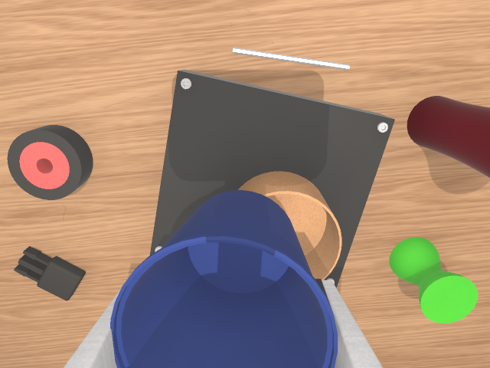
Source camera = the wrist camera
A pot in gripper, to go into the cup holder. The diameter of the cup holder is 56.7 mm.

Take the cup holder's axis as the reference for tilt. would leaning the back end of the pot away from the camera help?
yes
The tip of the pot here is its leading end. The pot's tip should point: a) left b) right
a
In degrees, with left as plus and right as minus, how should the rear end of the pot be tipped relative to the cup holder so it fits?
-3°
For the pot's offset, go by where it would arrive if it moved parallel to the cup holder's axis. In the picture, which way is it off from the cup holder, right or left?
left
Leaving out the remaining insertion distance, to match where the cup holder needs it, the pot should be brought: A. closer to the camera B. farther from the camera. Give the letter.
B
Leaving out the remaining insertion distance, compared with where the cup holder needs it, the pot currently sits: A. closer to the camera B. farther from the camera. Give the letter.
A
